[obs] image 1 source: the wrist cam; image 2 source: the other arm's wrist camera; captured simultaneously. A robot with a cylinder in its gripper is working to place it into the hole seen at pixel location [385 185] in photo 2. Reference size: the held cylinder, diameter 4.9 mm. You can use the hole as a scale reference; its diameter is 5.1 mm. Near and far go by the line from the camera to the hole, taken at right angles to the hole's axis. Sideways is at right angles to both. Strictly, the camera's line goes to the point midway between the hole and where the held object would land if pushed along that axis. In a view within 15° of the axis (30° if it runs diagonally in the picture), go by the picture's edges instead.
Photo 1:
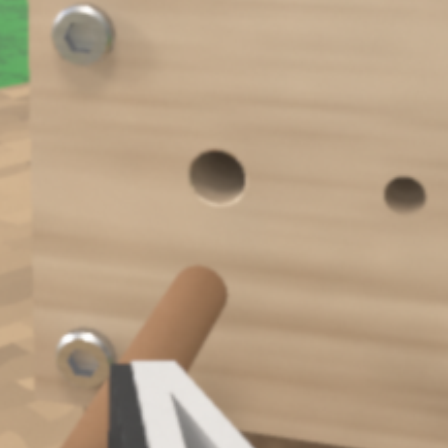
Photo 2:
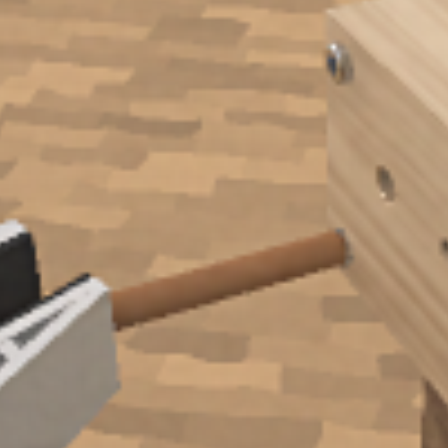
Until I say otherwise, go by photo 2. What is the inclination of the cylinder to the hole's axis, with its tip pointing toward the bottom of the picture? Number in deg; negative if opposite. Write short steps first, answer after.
Tip at [342, 246]
30 mm back along its center line: [130, 307]
If it were straight, that would be at [132, 314]
The difference has a component of 7.3 px toward the top of the picture
At about 7.87 px/mm, that's 7.3 / 7.87 = 0.9 mm
Its tail end leans asin(0.9 / 30) = 2° that way, so its tip points toward the bottom of the picture
Final answer: 2

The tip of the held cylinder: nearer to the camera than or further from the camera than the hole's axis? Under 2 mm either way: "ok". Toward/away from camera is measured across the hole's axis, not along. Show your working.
Photo 2: tip at [342, 246], hole at [385, 185]
Photo 1: tip at [201, 289], hole at [217, 177]
Let g be the gap along the axis, d the offset away from photo 2's camera, and s the offset downward in photo 2
s ≈ 6.2 mm
In photo 2 it looks 8.1 mm out along the axis: 0.92 g + 0.4 d - 0.01 s = 8.1
In photo 1 it looks 9.0 mm out along the axis: 0.38 g + 0.87 d + 0.33 s = 9.0
Solving: g = 6.7 mm, d = 5.1 mm
Final answer: Further

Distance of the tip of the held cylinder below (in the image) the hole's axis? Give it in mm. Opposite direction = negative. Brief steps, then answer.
Tip at [342, 246], hole at [385, 185]
Gap along the axis ≈ 6.6 mm
Pushed straight in, it lands at [384, 232]
Its miss has a component of 45.2 px toward the bottom of the picture
Scale that way ≈ 7.32 px/mm
Offset = 45.2 / 7.32 = 6.2 mm
Final answer: 6.2
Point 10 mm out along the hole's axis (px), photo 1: [194, 215]
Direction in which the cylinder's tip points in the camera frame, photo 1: [0.36, -0.18, 0.92]
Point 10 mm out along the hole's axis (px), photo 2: [319, 205]
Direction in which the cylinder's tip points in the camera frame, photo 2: [0.88, -0.22, 0.42]
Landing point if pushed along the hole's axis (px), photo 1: [216, 261]

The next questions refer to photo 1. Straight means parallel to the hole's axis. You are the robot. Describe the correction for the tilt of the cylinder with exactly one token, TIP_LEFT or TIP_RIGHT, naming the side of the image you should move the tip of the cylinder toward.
TIP_LEFT

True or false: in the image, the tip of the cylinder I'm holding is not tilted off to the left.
True
